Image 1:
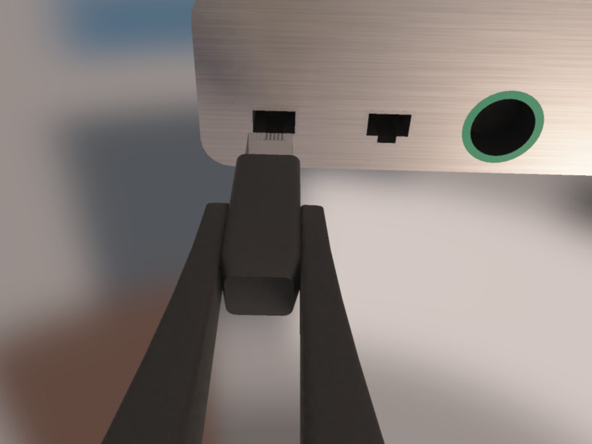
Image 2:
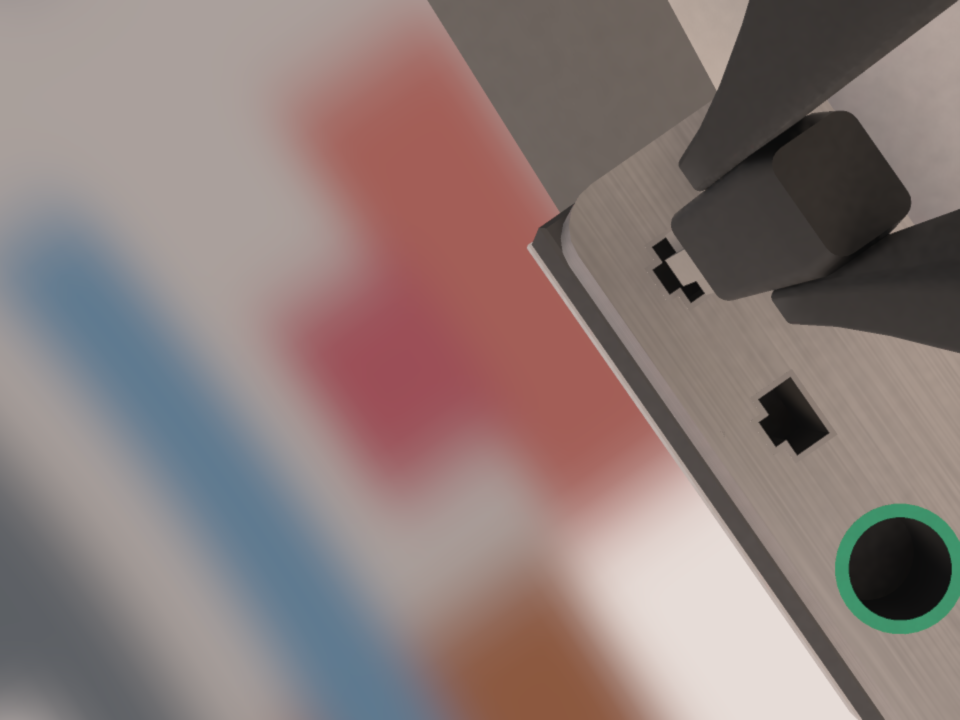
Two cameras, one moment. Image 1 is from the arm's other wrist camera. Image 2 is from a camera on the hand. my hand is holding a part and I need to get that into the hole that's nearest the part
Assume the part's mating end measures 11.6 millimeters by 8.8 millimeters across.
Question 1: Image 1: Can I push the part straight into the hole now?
Yes. It's lined up and straight, so guide it straight in.
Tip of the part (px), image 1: (270, 143)
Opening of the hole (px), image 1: (274, 122)
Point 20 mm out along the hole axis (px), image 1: (271, 158)
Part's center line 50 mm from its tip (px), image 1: (261, 271)
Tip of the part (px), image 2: (702, 253)
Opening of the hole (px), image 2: (687, 263)
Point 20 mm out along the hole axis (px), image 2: (717, 249)
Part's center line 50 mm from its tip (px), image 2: (816, 195)
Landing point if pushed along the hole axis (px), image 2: (685, 262)
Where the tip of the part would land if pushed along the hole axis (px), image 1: (272, 122)
